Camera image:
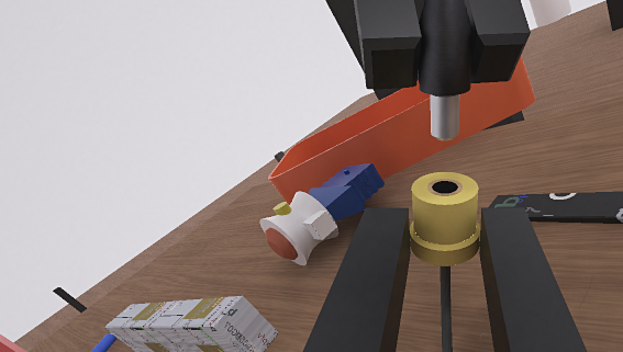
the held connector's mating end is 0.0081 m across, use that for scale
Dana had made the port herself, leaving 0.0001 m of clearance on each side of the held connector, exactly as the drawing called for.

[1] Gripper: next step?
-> It's lined up and straight, so guide it straight in.
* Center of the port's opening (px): (445,187)
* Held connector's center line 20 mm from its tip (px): (444,64)
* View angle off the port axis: 61°
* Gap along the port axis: 16.8 mm
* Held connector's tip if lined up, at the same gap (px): (445,137)
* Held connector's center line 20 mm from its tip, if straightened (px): (444,64)
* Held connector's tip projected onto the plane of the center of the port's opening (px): (444,187)
